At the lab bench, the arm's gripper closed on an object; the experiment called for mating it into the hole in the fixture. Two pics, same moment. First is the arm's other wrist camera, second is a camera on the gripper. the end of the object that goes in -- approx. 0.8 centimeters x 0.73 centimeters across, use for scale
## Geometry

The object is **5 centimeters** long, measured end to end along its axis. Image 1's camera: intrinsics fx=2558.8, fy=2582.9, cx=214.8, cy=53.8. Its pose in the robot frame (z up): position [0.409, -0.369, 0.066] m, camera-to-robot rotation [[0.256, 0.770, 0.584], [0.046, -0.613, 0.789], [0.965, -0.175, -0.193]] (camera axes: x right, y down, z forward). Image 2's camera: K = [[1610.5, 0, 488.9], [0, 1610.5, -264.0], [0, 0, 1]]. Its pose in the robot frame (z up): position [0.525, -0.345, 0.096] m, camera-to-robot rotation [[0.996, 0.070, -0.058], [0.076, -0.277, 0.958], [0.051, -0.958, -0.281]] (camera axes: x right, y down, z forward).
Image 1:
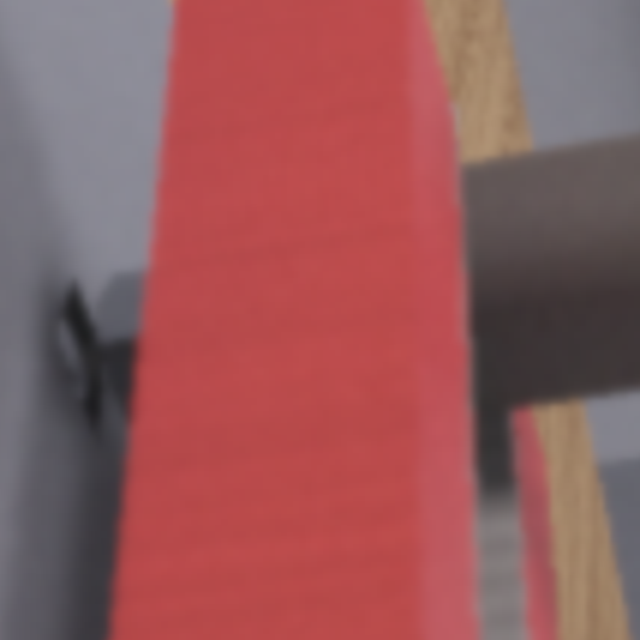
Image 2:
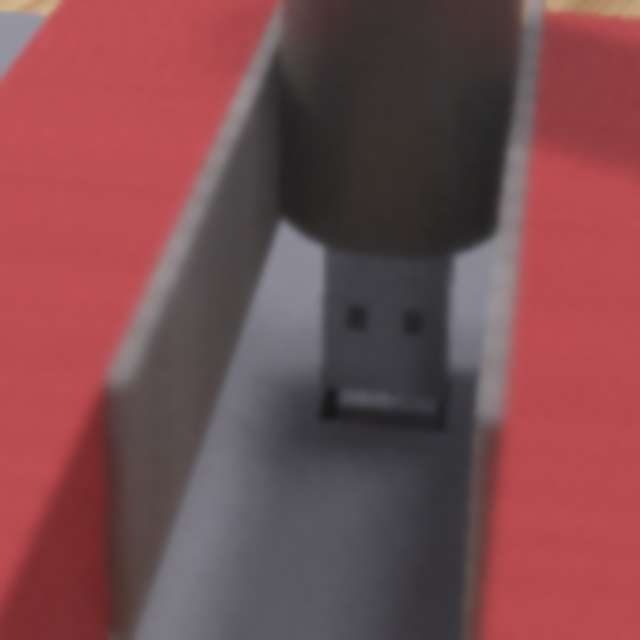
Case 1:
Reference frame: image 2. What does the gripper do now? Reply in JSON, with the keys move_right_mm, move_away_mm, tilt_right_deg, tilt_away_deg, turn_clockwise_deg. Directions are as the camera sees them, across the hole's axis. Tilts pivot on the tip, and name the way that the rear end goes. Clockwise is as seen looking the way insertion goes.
{"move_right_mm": 0.0, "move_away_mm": 0.0, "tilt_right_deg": 0, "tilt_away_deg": 0, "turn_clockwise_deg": 0}
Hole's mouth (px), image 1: [83, 352]
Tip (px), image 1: [116, 347]
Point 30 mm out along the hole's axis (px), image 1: [558, 275]
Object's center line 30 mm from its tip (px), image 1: [593, 269]
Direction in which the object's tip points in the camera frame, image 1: [-0.97, 0.18, 0.19]
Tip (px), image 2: [389, 359]
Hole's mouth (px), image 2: [388, 386]
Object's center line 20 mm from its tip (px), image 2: [400, 89]
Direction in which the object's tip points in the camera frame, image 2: [-0.05, 0.96, 0.28]
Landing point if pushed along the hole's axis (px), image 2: [388, 386]
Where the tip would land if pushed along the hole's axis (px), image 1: [83, 352]
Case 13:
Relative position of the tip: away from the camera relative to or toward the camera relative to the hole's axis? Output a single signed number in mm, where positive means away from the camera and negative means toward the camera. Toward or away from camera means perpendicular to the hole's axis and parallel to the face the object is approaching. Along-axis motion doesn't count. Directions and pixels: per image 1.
0.0
